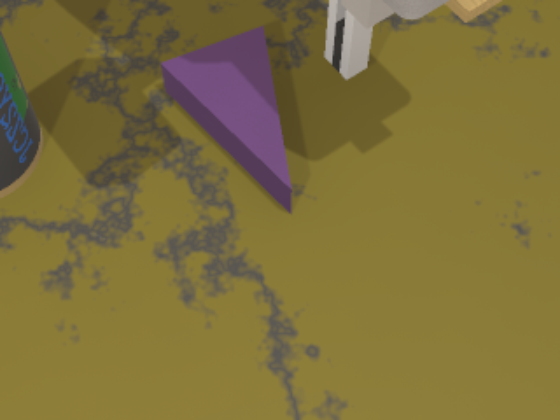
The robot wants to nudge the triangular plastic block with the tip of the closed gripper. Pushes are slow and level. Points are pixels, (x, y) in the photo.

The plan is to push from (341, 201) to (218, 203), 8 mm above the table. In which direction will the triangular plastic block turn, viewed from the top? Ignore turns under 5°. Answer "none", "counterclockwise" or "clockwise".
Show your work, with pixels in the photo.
In the photo, it goes mostly left.
The center of mass is at (237, 103).
The push's line passes below the center of mass.
Pushing left, below the center of mass, turns it clockwise.
Answer: clockwise
